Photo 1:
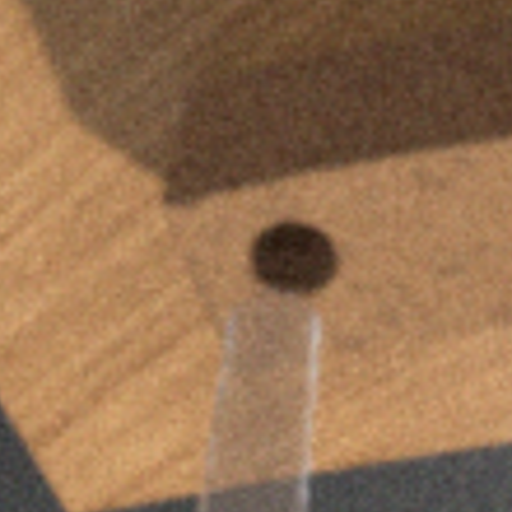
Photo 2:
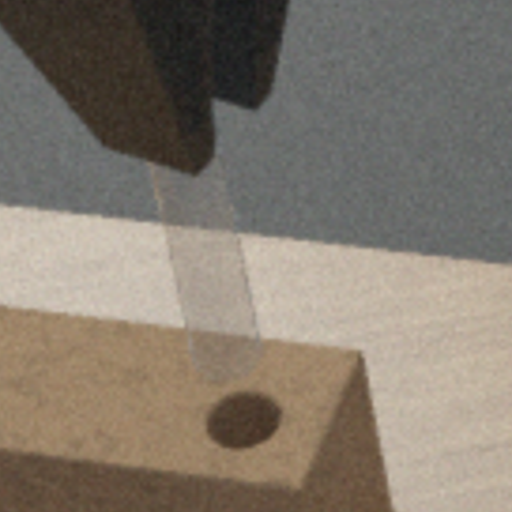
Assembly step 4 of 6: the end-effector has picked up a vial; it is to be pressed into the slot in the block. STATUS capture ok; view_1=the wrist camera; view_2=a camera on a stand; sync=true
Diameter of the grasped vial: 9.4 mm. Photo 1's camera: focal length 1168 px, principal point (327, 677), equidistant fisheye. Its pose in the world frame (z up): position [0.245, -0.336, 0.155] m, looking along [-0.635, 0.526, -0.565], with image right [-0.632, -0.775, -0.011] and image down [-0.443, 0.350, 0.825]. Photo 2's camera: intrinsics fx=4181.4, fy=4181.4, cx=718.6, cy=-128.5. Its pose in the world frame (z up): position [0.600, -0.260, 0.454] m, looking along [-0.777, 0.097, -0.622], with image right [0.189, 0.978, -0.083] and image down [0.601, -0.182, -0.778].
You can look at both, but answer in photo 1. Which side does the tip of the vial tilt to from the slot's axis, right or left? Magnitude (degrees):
Right, 2°
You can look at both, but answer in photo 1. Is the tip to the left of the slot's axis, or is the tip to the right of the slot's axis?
Left
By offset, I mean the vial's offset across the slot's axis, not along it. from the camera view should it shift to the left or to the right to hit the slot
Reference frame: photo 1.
to the right
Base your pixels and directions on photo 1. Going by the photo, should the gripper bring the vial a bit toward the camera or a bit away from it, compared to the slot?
A bit away from the camera, 1.6 mm.
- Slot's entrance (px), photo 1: (292, 260)
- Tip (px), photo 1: (274, 321)
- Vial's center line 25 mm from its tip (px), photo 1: (255, 486)
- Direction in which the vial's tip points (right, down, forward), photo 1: [0.04, -0.81, 0.58]
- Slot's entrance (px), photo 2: (243, 419)
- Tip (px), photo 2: (228, 359)
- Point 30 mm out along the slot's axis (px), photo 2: (208, 262)
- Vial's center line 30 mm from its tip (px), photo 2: (195, 202)
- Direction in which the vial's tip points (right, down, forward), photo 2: [0.07, 0.76, 0.65]
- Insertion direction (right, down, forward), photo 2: [0.08, 0.78, 0.62]
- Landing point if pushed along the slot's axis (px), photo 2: (244, 431)
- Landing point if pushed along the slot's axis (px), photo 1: (280, 247)
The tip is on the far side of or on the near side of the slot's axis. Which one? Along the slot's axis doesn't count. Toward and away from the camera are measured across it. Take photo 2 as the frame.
Near side
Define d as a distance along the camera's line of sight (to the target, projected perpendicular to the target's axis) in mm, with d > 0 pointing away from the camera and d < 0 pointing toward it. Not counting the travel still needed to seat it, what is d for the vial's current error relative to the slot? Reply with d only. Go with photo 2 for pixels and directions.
-2.2
